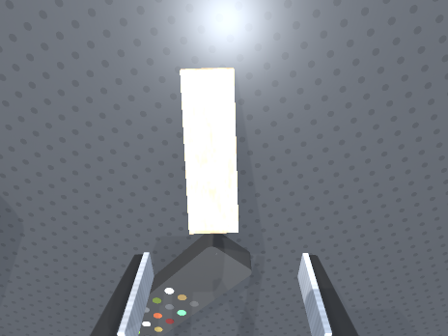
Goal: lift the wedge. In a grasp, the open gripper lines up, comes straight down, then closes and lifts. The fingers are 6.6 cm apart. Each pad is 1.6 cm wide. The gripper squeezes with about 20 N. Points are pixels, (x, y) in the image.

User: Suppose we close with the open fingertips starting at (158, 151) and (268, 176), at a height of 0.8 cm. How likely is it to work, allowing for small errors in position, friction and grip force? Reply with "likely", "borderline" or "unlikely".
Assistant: likely
